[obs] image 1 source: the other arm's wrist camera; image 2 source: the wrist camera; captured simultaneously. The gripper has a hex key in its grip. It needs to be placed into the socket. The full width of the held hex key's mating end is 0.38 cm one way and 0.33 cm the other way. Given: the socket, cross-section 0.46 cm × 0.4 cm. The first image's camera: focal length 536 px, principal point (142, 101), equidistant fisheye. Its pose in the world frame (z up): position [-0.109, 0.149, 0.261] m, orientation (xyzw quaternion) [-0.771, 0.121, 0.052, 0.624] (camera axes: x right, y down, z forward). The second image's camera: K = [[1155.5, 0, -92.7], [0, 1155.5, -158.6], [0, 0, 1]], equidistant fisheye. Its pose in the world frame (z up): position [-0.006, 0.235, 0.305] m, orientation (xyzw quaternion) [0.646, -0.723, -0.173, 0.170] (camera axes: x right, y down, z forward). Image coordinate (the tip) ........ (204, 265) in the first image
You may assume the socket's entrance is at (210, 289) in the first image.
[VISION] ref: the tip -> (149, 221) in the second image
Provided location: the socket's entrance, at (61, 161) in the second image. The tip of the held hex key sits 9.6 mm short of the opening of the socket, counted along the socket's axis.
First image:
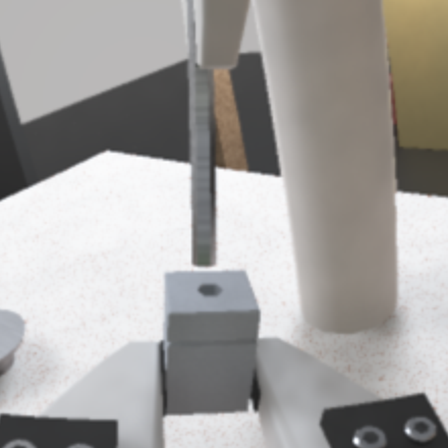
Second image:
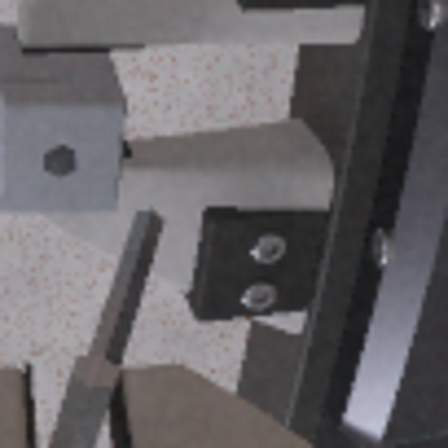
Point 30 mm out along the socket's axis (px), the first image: (218, 117)
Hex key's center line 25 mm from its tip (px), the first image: (202, 97)
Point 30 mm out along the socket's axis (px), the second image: (97, 321)
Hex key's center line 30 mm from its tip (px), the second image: (91, 397)
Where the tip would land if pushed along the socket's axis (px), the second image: (134, 177)
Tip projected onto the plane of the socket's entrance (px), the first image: (201, 319)
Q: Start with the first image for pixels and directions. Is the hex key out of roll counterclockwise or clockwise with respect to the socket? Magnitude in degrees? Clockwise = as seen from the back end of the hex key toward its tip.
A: Unclear from this view: probably between 21° clockwise and 11° counterclockwise. A closer look or another angle would help.
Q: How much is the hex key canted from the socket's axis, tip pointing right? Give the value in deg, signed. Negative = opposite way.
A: 3
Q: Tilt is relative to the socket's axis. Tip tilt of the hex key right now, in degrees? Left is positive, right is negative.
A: -3°
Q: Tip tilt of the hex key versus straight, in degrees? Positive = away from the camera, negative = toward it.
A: -20°
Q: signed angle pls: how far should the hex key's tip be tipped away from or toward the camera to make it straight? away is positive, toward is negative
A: +20°
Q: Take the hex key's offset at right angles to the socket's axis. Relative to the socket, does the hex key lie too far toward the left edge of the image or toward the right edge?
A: It lies too far toward the left edge.
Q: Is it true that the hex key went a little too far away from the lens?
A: No
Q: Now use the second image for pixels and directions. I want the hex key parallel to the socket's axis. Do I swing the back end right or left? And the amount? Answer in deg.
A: Right, 19°
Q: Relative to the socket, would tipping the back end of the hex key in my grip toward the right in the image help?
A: Yes
